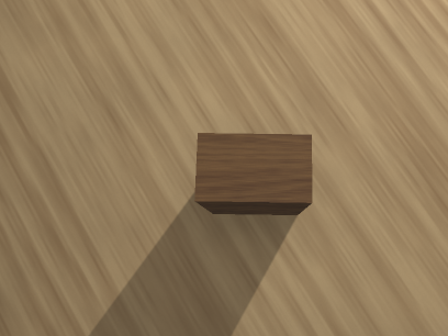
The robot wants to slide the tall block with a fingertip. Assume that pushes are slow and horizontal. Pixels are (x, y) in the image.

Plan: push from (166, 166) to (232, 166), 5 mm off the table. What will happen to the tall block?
It slides, and turns clockwise by about 20° (seen from above).
